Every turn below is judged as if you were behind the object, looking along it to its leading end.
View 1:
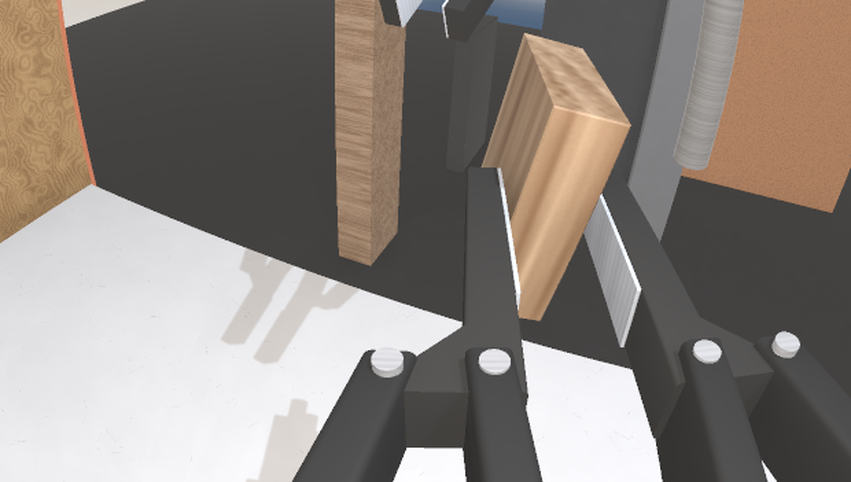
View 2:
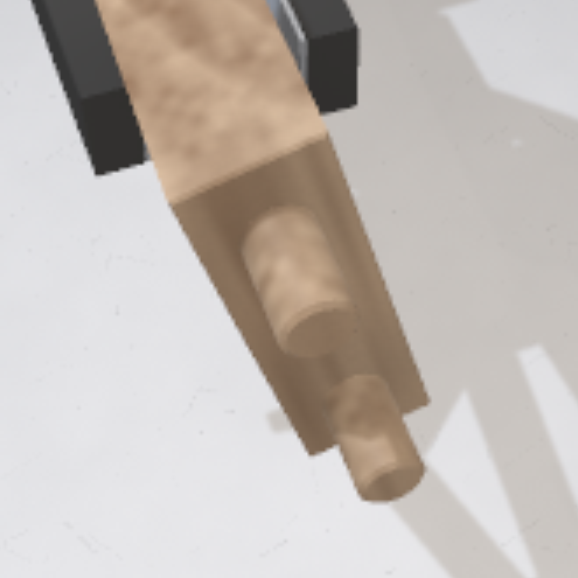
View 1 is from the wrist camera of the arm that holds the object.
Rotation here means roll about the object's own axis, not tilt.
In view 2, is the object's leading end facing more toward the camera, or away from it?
Toward

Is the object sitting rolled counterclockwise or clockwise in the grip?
Clockwise

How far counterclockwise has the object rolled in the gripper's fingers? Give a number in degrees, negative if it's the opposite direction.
-13
